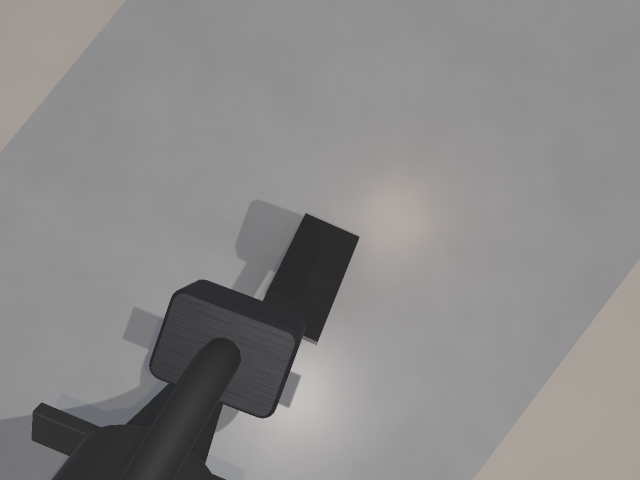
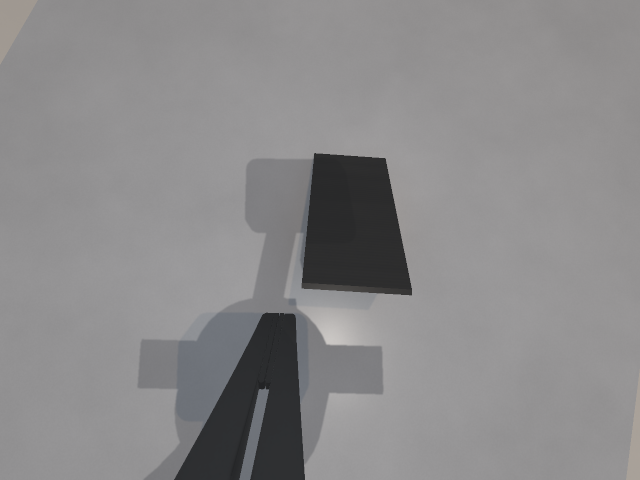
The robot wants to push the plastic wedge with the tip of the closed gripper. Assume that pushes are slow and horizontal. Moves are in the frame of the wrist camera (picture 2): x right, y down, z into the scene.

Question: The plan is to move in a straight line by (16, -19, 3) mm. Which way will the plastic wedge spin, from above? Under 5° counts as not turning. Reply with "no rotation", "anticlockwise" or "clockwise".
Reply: no rotation

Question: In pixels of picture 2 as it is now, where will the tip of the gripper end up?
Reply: (316, 272)
